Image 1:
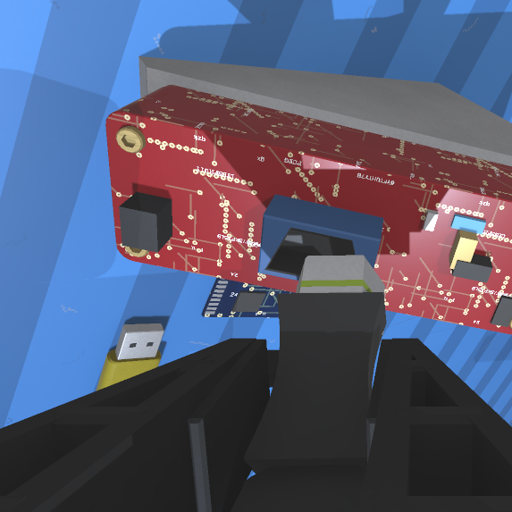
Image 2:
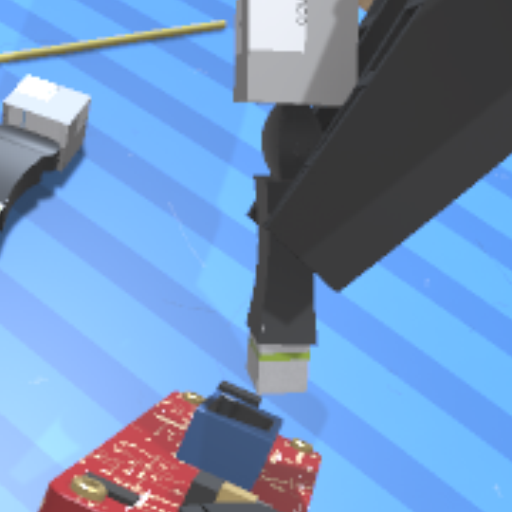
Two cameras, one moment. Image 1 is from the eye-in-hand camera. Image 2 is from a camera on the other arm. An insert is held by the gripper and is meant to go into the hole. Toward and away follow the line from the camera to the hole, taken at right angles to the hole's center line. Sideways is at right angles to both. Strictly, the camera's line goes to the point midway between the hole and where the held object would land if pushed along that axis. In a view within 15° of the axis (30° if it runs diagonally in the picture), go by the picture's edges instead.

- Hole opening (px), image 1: [317, 257]
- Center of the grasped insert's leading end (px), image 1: [338, 269]
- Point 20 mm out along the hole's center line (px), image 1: [298, 316]
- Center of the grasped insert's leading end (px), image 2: [276, 384]
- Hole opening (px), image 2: [243, 413]
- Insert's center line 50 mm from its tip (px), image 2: [291, 108]
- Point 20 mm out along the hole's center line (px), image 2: [283, 316]
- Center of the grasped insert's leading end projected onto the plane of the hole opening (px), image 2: [258, 426]
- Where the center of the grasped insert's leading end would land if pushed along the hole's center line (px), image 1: [343, 247]
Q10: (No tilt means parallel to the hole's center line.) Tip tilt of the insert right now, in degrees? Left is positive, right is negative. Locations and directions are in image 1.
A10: +7°
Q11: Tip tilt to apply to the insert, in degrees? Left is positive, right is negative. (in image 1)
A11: -7°
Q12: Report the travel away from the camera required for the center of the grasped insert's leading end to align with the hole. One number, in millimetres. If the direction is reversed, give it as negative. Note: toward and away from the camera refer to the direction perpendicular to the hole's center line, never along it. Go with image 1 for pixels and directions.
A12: 4
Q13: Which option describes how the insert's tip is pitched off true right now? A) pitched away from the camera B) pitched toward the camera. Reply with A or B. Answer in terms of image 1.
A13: B
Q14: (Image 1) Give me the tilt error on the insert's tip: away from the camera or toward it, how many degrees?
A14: Toward the camera, 18°
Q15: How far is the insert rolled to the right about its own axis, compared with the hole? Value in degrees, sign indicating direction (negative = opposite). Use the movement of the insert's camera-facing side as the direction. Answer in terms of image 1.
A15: -14
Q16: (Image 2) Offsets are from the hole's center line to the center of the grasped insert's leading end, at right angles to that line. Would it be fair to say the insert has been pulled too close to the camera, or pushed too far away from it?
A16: pulled
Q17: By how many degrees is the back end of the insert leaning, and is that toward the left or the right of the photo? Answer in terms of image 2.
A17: 18°, toward the left.
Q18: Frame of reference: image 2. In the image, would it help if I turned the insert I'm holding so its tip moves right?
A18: No
